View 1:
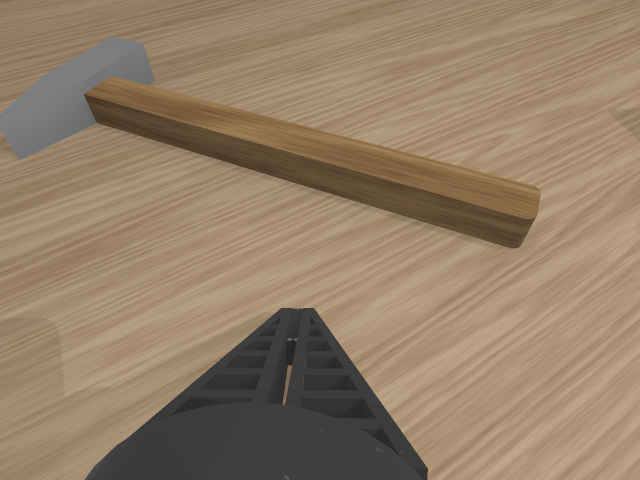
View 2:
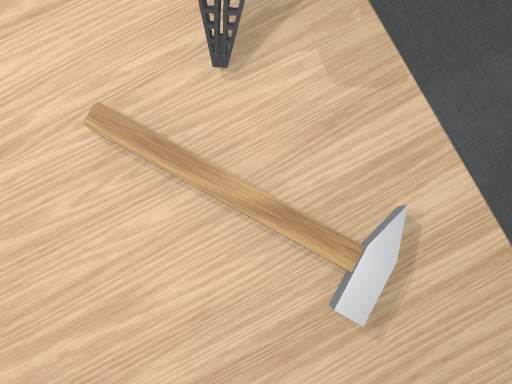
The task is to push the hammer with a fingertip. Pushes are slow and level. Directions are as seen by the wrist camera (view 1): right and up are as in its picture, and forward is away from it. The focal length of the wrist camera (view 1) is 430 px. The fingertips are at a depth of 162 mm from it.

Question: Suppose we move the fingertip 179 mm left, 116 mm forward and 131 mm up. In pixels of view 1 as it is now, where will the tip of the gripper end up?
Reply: (30, 83)

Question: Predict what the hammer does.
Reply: It slides, and turns clockwise by about 50° (seen from above).

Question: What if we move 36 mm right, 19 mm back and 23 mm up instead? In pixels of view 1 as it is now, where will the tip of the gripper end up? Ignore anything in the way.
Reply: (403, 260)
